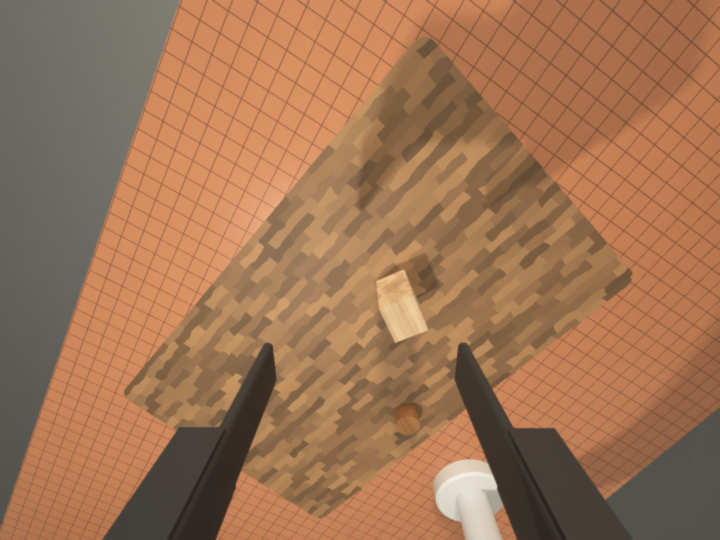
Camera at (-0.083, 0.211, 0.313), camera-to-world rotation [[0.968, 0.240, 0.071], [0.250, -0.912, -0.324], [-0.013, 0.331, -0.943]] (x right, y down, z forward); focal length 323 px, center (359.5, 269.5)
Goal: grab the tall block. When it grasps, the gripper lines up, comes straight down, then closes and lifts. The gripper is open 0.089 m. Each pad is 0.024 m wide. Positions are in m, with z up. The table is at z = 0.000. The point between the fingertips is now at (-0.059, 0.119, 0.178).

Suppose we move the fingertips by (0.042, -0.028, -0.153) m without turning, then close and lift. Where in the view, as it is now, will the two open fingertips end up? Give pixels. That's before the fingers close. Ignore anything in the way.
(353, 301) and (444, 301)

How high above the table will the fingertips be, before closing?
0.025 m

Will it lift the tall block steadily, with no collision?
Yes.

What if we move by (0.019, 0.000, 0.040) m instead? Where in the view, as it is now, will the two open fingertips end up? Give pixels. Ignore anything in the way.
(296, 435) and (530, 436)

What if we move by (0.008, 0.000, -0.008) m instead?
(295, 355) and (467, 355)

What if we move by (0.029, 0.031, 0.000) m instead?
(346, 321) and (537, 321)

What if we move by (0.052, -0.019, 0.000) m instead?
(366, 413) and (537, 413)
